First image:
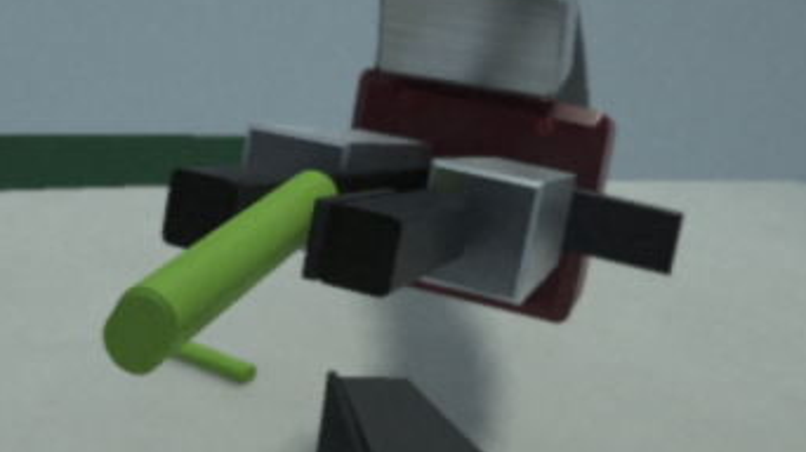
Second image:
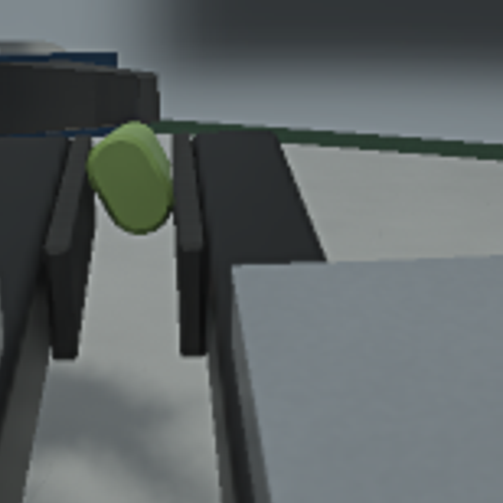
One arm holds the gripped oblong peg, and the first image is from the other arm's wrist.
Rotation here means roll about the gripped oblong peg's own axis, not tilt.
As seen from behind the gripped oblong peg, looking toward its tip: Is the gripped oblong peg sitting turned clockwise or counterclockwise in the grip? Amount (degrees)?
counterclockwise, 28 deg

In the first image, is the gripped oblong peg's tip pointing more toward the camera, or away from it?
toward
